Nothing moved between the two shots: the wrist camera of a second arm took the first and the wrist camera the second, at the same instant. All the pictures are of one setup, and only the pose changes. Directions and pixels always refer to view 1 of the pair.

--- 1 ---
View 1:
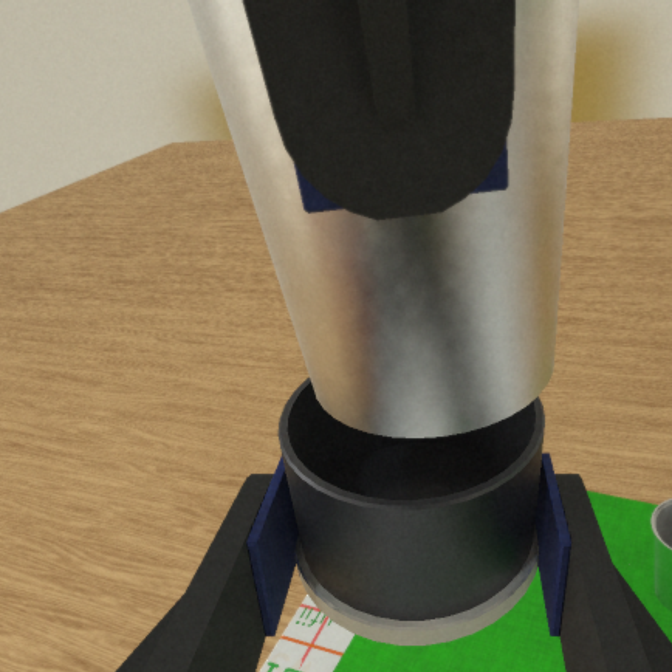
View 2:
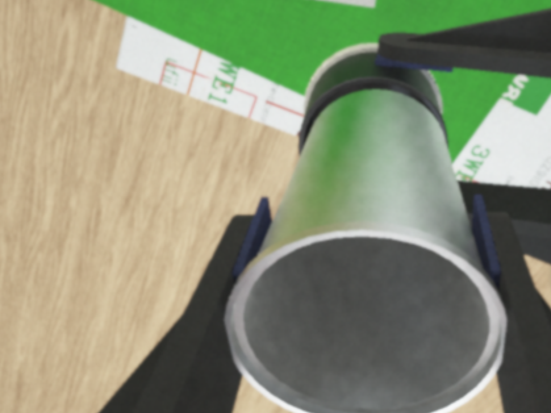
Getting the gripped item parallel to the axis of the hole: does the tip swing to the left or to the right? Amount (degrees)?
4.4° left
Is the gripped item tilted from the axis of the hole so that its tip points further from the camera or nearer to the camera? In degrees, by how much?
2.2° nearer
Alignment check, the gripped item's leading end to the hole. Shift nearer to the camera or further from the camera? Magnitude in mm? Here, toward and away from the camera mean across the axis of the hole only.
0.8 mm further
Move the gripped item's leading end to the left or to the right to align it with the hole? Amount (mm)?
3.5 mm left

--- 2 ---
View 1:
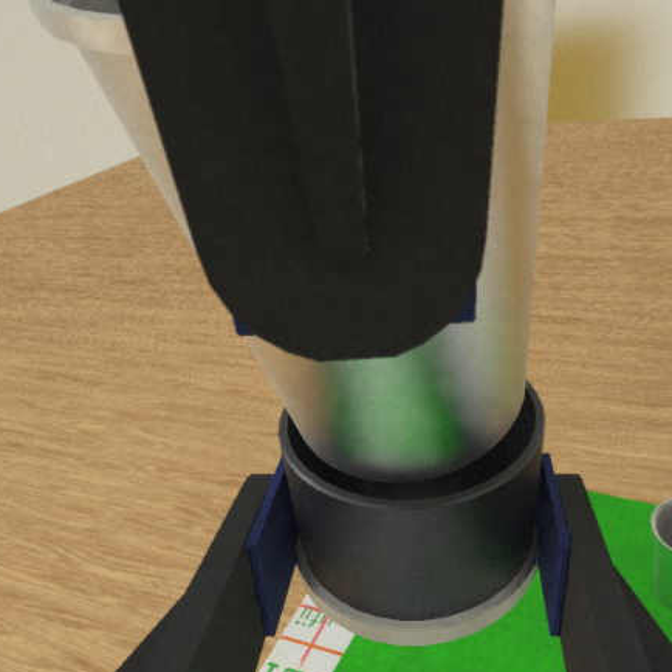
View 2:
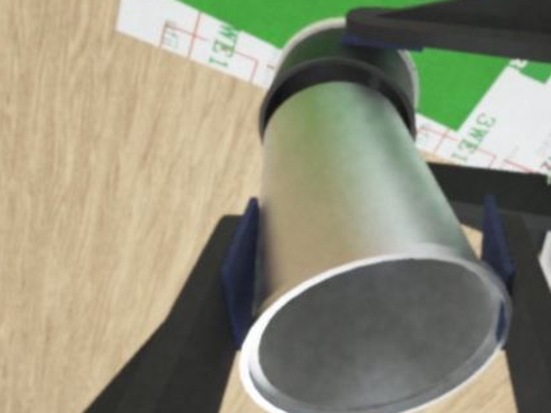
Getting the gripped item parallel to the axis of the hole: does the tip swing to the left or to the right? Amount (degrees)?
6.1° left
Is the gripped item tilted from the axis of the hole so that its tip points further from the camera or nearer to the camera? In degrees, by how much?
13.0° further
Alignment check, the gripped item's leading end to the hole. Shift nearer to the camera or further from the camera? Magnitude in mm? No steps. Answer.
0.1 mm nearer
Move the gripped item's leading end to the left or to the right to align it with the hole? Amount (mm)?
0.3 mm right

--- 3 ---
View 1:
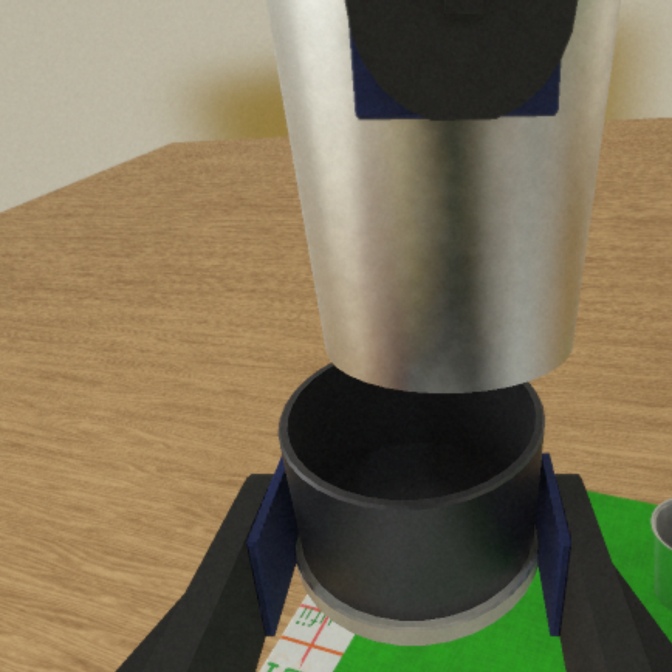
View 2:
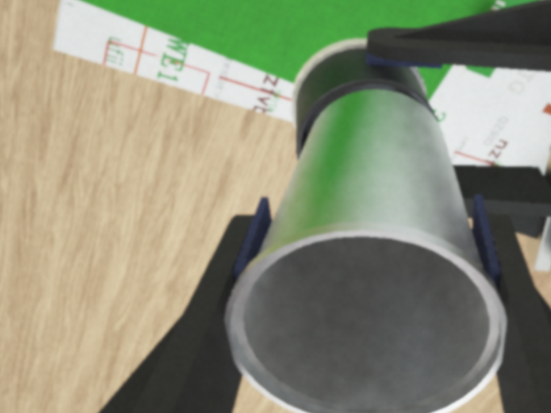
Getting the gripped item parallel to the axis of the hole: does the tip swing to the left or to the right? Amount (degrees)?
0.2° right
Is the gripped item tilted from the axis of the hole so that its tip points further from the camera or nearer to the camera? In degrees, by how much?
9.3° nearer
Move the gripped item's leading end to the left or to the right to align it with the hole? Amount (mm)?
5.9 mm left
